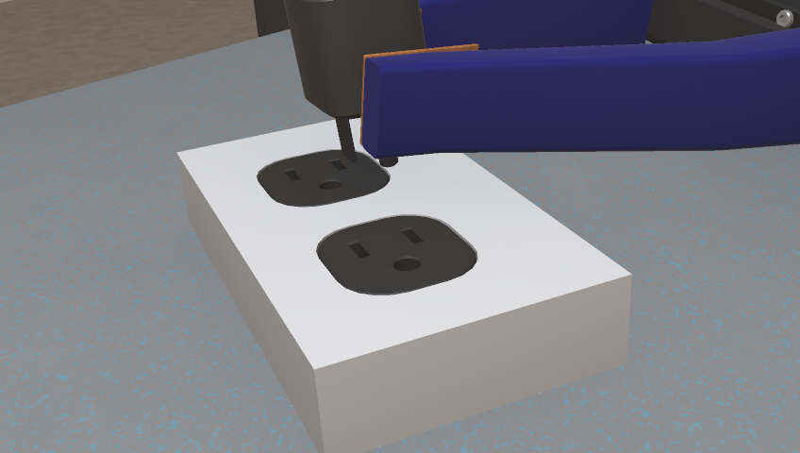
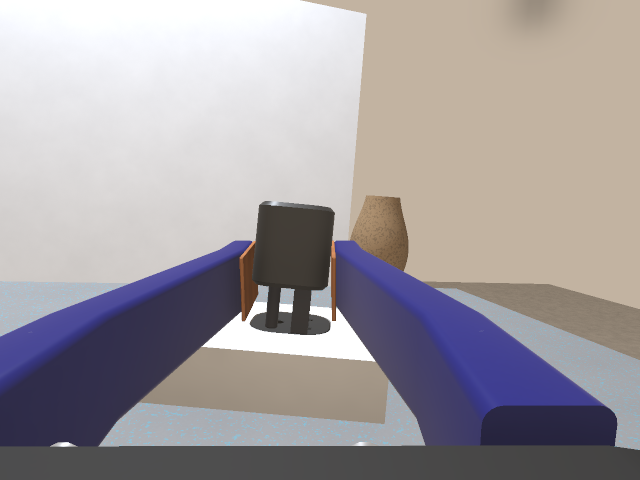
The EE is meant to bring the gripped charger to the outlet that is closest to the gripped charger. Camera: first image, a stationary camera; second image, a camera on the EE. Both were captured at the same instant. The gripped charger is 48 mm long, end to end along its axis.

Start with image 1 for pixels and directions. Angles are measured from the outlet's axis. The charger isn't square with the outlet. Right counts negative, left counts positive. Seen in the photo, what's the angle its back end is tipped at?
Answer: 5.7°

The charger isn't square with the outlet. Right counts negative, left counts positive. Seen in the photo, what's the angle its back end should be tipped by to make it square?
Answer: -5.7°

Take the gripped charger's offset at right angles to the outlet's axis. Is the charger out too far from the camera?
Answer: Yes

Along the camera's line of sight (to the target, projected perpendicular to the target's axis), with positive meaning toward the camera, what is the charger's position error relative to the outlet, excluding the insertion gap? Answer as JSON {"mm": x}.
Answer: {"mm": -4.7}

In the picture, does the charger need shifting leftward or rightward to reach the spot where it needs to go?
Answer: It needs shifting leftward.

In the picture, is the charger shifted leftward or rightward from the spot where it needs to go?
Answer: It's shifted rightward.
